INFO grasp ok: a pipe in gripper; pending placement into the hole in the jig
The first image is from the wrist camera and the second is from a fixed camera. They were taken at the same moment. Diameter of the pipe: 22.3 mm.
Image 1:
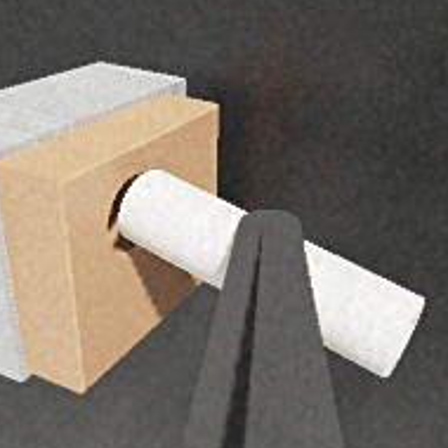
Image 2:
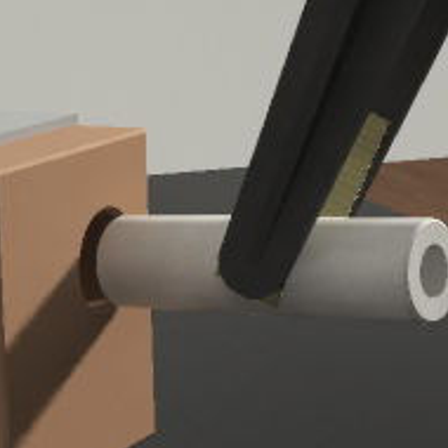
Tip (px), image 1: (144, 204)
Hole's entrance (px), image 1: (135, 216)
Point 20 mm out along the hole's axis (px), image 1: (193, 232)
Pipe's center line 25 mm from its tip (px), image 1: (214, 240)
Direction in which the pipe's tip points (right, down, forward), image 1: [-0.85, -0.42, 0.31]
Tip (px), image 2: (126, 261)
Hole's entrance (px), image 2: (107, 260)
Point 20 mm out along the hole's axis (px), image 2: (180, 266)
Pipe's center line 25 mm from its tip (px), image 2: (209, 264)
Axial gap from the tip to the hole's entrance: 2.9 mm
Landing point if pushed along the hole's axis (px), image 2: (115, 260)
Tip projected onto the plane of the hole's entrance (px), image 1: (136, 202)

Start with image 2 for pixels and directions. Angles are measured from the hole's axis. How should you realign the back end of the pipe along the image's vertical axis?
Tilt it down

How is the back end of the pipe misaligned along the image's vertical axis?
Tilted up

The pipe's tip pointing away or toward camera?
away

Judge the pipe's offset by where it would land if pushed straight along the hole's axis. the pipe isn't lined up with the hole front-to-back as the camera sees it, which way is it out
back, away from the camera

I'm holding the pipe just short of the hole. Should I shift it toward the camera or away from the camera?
I should shift it toward the camera.
